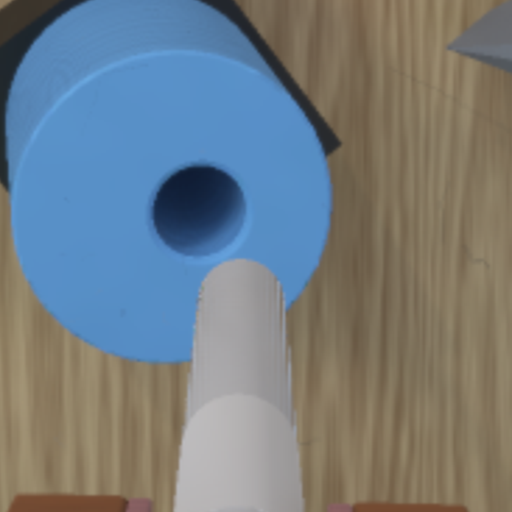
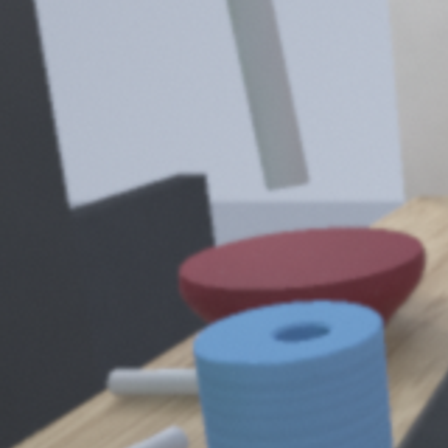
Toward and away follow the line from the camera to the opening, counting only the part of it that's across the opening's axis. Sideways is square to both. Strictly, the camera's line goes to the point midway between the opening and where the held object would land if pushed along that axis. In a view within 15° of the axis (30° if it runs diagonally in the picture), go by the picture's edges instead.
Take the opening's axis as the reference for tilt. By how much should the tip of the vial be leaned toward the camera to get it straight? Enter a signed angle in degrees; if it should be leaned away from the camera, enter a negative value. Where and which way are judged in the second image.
-10°
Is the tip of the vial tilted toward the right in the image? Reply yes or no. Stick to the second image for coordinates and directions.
yes
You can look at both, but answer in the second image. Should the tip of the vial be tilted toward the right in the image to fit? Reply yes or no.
no
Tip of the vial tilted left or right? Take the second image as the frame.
Right
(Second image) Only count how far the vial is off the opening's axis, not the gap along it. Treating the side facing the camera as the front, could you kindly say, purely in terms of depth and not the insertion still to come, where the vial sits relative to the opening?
Behind it
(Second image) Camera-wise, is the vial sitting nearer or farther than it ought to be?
farther
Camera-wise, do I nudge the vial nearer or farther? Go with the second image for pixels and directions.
nearer
